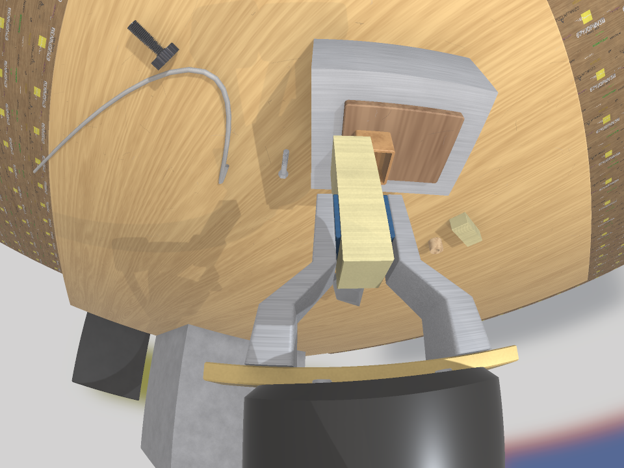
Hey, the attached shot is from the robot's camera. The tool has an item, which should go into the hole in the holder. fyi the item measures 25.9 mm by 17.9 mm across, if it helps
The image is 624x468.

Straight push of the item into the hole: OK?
Not yet. Swing the item's back end 2 degrees to the left, pivoting on its tip. Move the item 12.7 mm to the right and 42.7 mm further from the camera. Then push it straight in.

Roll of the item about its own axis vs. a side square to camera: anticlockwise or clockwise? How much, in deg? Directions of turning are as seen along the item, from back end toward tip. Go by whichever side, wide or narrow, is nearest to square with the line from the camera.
Clockwise, 11 degrees

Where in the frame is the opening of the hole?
(372, 168)

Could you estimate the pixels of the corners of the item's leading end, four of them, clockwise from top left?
(333, 135), (370, 136), (363, 173), (330, 172)

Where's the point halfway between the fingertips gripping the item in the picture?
(357, 210)

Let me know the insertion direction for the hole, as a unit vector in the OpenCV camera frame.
[0.04, -0.84, 0.55]

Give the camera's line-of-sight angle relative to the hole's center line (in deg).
45 degrees

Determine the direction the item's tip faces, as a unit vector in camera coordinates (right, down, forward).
[0.00, -0.84, 0.55]

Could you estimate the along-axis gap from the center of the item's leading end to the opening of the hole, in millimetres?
31.3 mm

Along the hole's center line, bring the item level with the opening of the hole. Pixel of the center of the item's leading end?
(346, 119)

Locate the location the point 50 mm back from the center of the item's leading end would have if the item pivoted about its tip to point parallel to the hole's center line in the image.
(354, 239)
